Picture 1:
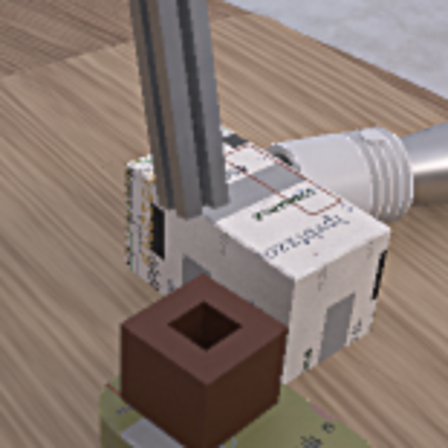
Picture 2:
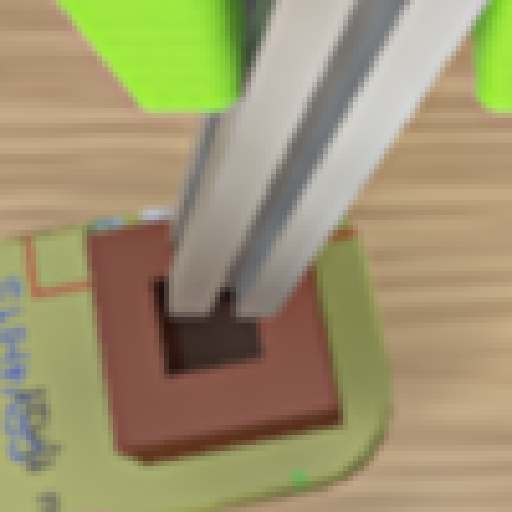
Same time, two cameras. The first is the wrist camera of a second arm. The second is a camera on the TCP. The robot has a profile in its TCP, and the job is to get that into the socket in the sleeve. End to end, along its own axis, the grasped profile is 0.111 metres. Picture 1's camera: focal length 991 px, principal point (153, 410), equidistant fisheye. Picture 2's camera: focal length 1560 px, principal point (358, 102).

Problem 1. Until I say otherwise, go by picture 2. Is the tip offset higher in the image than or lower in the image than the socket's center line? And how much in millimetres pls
0.7 mm higher

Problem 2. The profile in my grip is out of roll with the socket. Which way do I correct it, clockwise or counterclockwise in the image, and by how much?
Counterclockwise, by 11.0°.

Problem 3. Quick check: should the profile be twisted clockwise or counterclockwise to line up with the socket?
counterclockwise

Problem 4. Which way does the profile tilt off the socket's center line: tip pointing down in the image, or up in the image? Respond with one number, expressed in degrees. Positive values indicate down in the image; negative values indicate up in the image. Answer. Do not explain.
1.8

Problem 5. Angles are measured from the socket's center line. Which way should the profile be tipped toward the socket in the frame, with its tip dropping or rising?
rising

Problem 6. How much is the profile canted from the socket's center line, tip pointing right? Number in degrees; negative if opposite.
-12.6

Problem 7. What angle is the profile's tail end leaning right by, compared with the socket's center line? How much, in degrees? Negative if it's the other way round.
12.6

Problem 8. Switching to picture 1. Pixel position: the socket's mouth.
(204, 325)

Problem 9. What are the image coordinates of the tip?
(193, 204)

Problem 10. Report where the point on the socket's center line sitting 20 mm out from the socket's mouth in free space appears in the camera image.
(209, 247)

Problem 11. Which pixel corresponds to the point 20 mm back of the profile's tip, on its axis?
(181, 107)

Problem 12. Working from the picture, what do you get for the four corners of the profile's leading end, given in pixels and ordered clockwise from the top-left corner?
(158, 205), (200, 189), (229, 203), (187, 220)

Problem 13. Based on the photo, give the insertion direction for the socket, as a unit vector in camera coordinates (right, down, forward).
[-0.01, 0.70, 0.72]

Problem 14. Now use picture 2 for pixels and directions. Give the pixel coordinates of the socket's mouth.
(207, 318)

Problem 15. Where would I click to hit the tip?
(222, 265)

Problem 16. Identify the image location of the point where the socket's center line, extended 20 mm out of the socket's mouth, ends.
(181, 286)

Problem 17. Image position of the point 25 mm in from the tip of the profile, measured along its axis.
(252, 196)

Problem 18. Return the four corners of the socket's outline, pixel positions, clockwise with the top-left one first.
(150, 279), (247, 260), (264, 358), (165, 377)

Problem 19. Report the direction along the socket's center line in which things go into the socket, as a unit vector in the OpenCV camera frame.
[0.04, 0.29, 0.95]

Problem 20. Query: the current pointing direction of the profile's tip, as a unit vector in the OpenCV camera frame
[-0.18, 0.32, 0.93]

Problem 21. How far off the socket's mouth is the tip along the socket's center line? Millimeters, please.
27.4 mm

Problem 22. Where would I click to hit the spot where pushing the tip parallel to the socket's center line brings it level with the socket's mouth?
(251, 312)

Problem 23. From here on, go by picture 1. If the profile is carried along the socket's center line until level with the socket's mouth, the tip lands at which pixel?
(188, 313)

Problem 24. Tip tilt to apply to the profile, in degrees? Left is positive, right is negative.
+9.1°

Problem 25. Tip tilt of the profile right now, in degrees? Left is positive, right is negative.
-9.1°
